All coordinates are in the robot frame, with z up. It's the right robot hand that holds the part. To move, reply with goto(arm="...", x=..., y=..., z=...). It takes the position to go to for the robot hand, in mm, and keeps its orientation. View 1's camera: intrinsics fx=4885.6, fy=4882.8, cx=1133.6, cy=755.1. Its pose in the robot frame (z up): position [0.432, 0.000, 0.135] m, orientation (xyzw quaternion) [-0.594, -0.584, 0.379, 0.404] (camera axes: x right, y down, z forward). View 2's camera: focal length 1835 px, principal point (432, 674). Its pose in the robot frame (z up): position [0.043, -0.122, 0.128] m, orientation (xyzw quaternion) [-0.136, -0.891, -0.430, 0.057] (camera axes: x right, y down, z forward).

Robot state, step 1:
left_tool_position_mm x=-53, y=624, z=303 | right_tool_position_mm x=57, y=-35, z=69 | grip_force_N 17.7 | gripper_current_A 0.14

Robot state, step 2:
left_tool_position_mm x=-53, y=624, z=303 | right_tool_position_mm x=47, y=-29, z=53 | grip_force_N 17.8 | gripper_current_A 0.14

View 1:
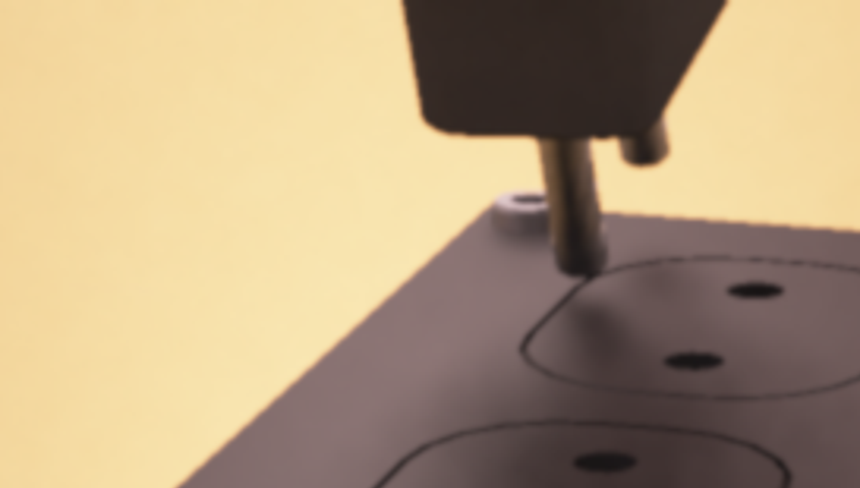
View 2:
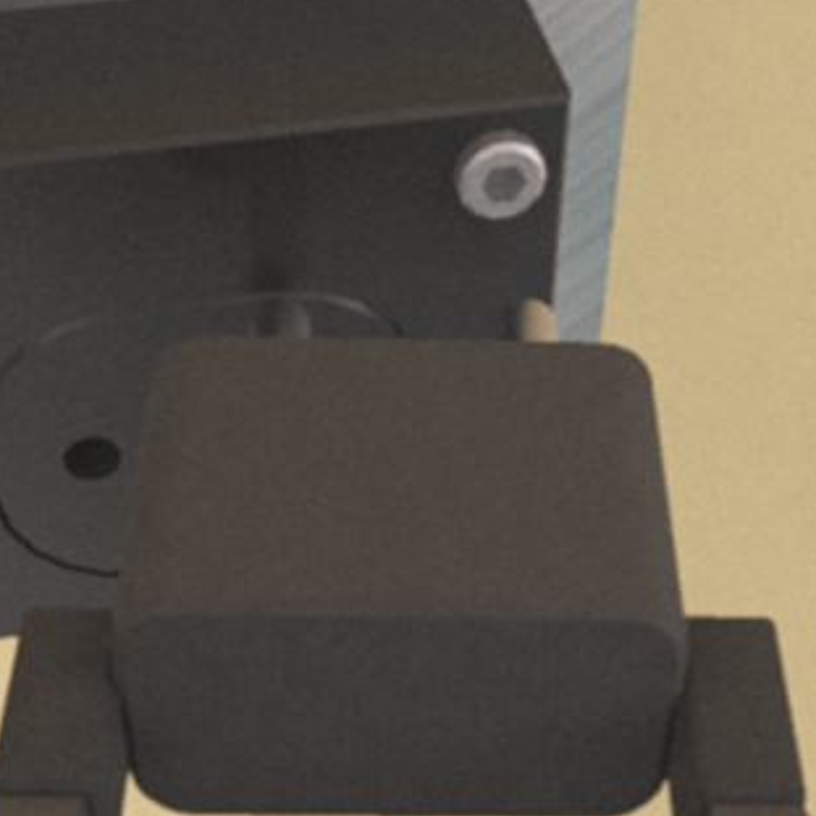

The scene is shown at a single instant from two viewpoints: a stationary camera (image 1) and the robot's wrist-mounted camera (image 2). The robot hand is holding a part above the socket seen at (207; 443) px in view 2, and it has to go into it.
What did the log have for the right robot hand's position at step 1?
x=57, y=-35, z=69

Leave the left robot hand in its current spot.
goto(arm="left", x=-53, y=624, z=303)

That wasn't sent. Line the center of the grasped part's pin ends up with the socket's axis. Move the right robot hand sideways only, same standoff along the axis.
goto(arm="right", x=65, y=-19, z=53)
